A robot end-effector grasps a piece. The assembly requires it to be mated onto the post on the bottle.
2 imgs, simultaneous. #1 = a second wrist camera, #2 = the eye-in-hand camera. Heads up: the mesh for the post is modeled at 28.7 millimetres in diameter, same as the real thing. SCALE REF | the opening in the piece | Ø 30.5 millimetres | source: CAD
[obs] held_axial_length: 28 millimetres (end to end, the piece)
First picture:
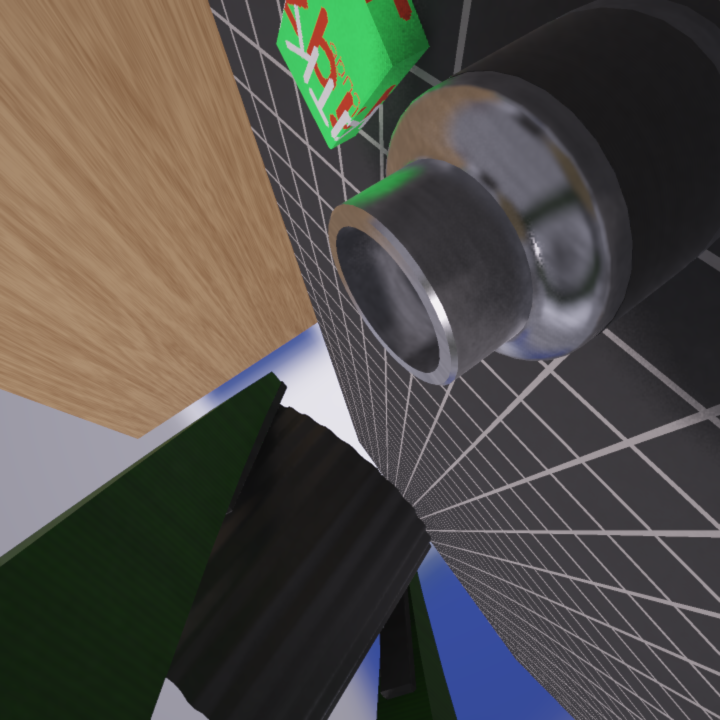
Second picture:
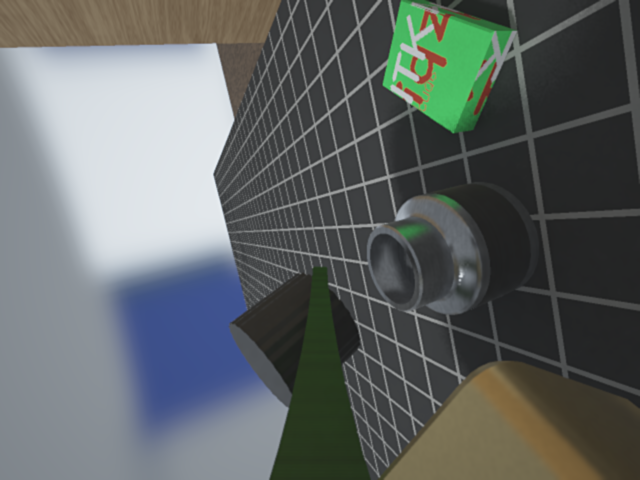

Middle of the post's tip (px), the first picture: [383, 304]
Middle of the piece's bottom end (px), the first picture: [341, 478]
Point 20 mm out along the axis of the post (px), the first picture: [263, 384]
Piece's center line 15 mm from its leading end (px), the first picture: [276, 557]
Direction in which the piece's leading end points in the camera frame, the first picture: [0.62, -0.64, 0.45]
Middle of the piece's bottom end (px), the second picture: [323, 312]
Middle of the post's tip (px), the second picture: [390, 268]
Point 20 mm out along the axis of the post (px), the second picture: [335, 287]
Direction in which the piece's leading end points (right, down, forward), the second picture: [0.71, -0.50, 0.50]
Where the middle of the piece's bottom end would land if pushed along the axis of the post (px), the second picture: [368, 296]
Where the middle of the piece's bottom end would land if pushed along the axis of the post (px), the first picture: [429, 412]
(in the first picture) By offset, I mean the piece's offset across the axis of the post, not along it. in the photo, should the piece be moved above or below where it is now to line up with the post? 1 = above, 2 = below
1
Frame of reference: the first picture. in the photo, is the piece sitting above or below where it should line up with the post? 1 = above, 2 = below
2
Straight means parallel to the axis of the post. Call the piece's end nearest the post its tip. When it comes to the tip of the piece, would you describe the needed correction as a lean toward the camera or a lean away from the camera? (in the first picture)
Toward
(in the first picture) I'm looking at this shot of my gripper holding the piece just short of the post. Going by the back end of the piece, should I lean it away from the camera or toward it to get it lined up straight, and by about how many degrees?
Away from the camera, 17°
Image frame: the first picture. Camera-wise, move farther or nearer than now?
Nearer
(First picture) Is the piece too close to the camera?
No.
